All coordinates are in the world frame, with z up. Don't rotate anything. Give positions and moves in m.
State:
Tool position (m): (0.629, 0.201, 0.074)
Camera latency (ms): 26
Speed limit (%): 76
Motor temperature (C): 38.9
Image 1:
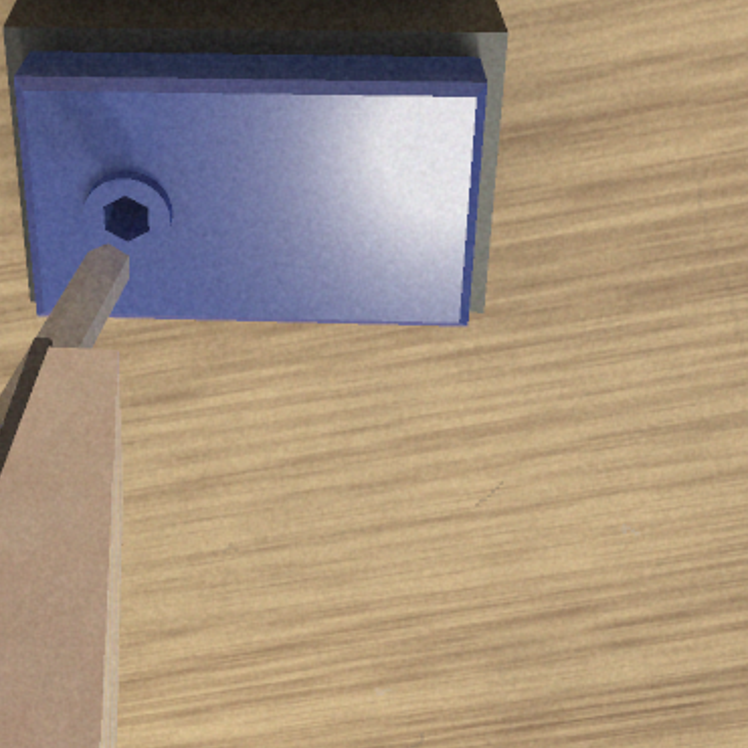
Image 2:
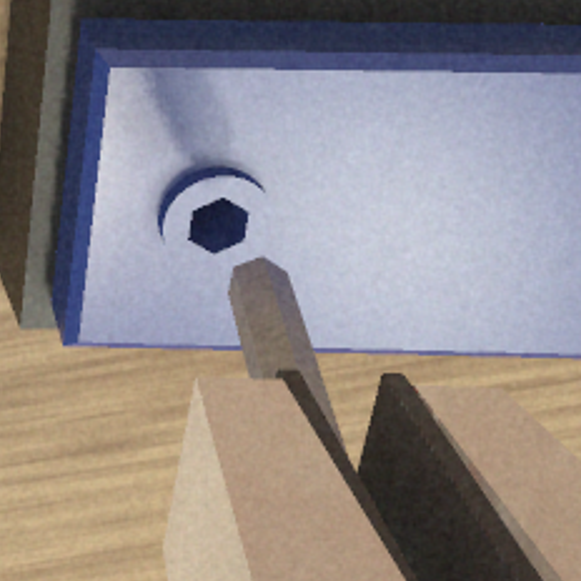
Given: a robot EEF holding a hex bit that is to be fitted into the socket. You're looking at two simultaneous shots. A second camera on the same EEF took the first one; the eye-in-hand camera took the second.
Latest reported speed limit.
76%

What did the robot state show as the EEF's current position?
(0.629, 0.201, 0.074)
